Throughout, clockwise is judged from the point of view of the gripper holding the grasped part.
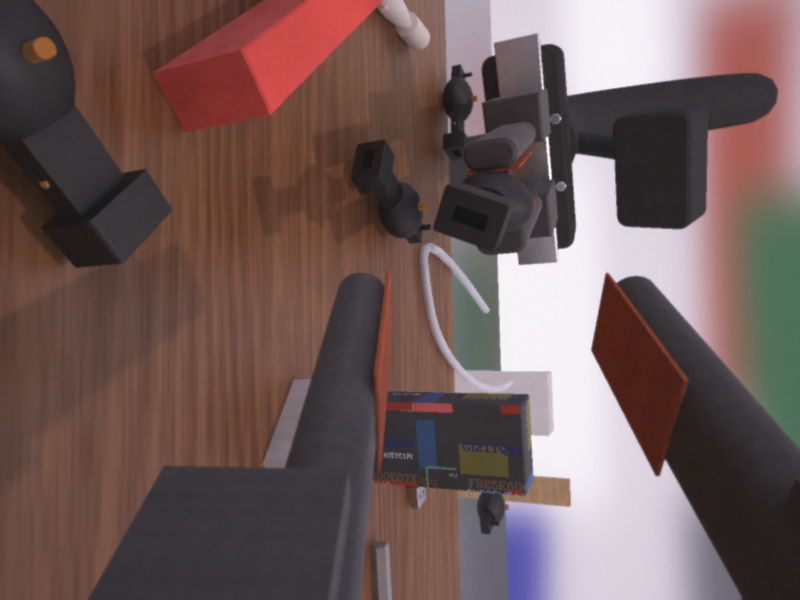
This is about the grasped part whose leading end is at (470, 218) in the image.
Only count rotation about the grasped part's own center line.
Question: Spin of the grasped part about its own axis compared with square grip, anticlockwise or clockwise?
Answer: Anticlockwise

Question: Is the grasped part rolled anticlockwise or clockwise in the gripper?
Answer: Anticlockwise
